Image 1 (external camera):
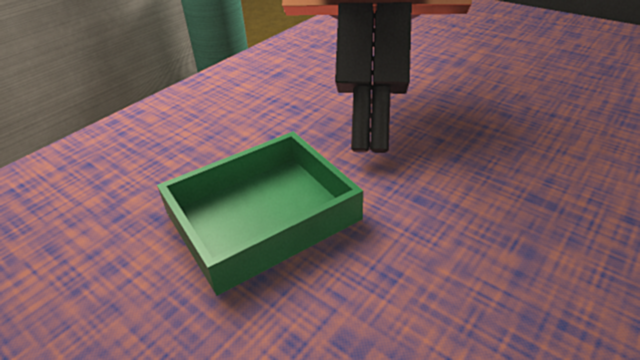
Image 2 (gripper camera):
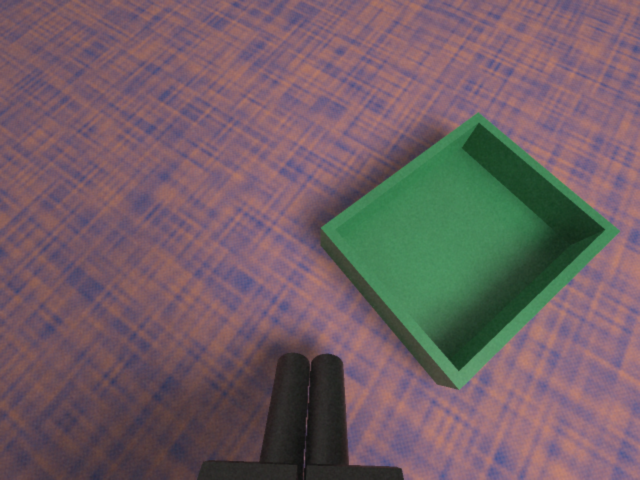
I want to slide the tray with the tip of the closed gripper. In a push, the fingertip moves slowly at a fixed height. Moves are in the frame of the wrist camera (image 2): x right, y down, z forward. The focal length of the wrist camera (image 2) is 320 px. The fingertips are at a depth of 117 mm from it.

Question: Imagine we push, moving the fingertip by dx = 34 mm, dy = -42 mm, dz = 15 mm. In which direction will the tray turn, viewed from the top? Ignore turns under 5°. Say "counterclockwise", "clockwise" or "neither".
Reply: clockwise

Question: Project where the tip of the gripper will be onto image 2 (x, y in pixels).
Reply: (392, 245)

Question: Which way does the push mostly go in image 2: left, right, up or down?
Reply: up

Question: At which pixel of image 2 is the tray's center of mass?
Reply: (455, 241)

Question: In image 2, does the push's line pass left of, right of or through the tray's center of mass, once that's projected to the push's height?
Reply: Left of it

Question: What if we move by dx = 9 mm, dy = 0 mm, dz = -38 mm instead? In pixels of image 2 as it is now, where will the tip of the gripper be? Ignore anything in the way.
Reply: (341, 420)
